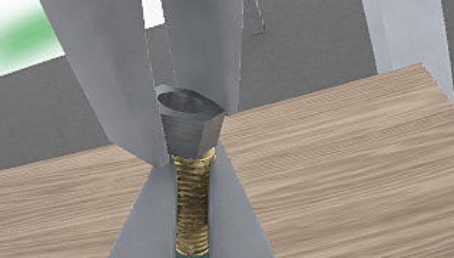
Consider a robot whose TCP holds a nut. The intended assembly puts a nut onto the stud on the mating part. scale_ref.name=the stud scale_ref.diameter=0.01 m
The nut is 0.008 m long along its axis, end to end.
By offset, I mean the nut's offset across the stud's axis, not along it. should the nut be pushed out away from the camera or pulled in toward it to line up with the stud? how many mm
pushed out away from the camera, 1.4 mm
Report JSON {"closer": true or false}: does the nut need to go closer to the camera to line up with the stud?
{"closer": false}
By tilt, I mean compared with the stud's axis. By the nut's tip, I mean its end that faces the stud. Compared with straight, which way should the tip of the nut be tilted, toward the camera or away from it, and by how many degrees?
Away from the camera, 7°
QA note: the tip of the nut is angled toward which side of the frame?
Left
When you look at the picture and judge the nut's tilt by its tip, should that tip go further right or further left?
The tip should go further right.
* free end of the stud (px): (193, 148)
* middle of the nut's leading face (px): (174, 138)
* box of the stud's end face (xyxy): [171, 136, 215, 160]
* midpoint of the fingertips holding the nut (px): (174, 127)
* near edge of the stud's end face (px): (194, 160)
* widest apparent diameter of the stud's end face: 44 px
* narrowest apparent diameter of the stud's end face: 24 px
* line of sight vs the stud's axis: 56°
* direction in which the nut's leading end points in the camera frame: [-0.20, 0.93, 0.32]
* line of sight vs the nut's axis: 64°
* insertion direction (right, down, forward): [0.00, 0.90, 0.43]
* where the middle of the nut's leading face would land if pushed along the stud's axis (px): (174, 151)
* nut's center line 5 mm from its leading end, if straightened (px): (173, 118)
